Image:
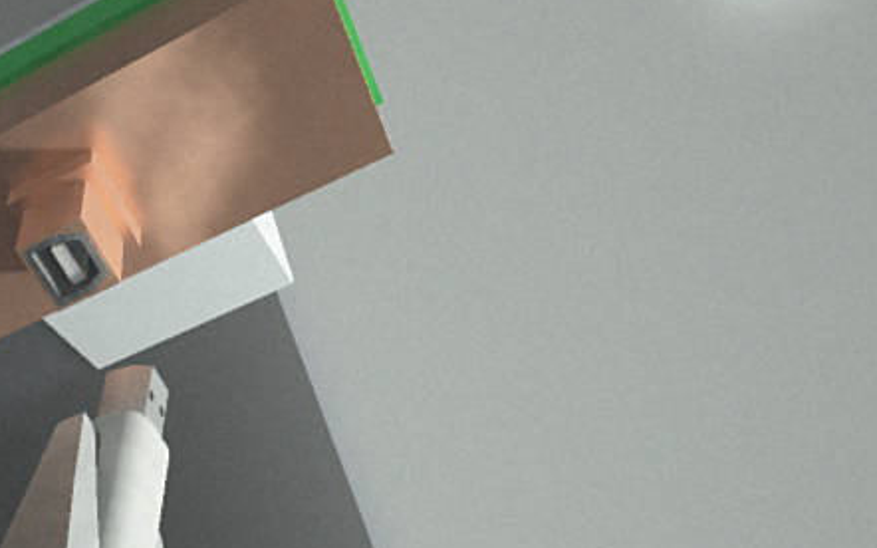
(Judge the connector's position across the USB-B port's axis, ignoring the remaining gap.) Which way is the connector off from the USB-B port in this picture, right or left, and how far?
Right, 12 mm

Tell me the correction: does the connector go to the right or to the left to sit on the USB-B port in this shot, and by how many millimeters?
To the left, 12 millimeters

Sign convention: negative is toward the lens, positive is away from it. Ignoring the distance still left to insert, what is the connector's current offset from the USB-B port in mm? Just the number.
17

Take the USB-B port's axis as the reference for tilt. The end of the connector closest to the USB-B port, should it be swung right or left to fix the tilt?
It should be swung left.

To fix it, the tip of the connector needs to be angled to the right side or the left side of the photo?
It needs to be angled to the left side.

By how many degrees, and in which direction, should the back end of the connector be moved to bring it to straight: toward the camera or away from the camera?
10.1°, toward the camera

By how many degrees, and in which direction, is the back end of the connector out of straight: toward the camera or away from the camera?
10.1°, away from the camera

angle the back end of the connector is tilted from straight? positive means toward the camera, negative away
-10.1°
